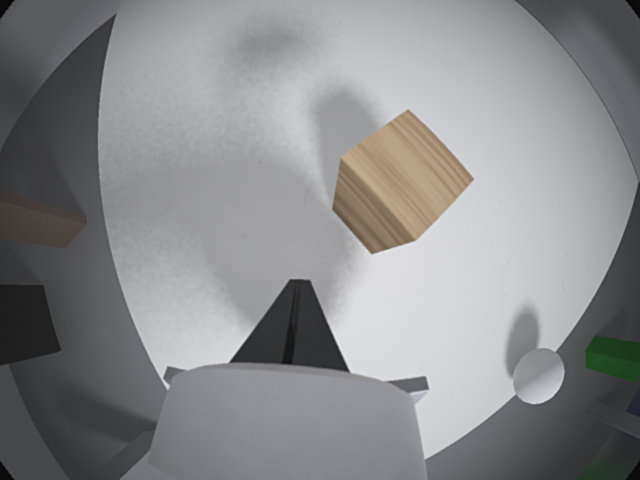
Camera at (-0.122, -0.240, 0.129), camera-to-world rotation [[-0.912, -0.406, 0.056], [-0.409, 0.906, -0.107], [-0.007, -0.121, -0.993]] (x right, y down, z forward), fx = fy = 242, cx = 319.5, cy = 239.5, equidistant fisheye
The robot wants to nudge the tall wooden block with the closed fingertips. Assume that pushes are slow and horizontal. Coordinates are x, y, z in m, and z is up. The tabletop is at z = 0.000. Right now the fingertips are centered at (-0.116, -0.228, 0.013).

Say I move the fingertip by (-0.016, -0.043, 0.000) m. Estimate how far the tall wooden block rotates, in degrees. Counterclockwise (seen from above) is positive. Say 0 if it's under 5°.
0
